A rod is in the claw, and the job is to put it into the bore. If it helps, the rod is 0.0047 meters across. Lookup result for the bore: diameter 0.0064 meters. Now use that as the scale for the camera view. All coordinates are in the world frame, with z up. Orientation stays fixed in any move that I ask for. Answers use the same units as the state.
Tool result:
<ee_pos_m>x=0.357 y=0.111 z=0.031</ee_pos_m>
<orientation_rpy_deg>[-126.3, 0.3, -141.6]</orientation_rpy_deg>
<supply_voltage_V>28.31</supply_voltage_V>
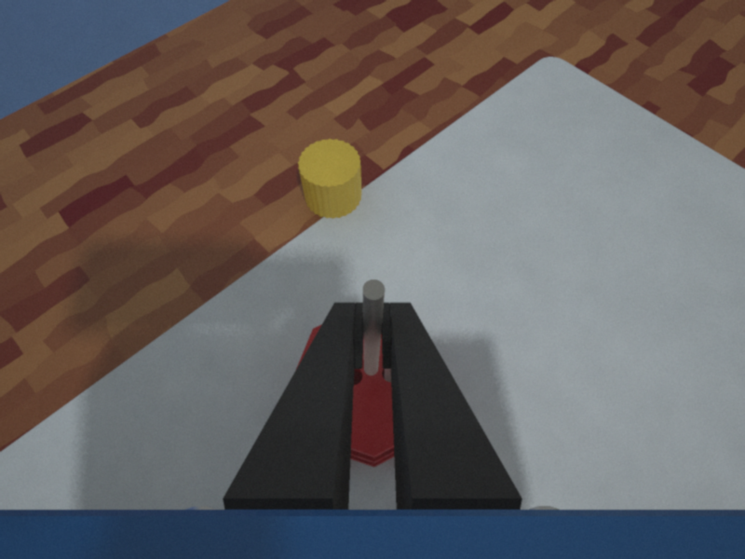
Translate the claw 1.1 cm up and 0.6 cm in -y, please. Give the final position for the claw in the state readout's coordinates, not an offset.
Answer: x=0.357 y=0.105 z=0.042
